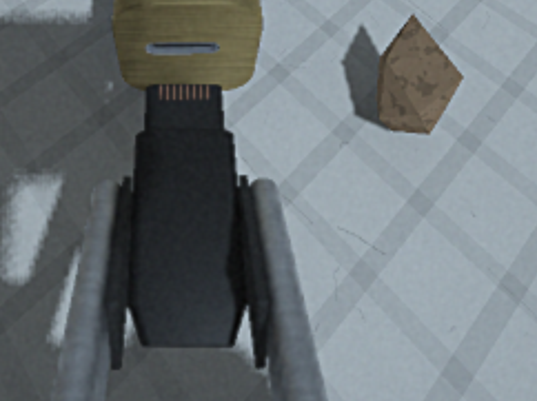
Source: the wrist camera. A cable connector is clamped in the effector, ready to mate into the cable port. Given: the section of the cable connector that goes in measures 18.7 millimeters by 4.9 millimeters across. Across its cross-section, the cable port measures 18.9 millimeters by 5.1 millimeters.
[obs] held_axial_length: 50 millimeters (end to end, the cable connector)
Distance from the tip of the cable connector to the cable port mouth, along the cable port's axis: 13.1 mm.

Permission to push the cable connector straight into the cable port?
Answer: No. Move the cable connector 3.4 mm away from the camera. Then guide it straight in.
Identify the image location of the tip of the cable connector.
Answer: [183, 88]
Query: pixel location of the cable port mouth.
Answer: [182, 48]
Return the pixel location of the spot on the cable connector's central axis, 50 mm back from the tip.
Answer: [187, 344]
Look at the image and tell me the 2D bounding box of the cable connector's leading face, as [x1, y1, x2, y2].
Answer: [145, 83, 221, 92]
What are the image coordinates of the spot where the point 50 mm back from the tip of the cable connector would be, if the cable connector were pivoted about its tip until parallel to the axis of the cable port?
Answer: [187, 344]
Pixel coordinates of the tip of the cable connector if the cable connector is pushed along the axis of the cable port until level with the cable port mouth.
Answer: [183, 41]
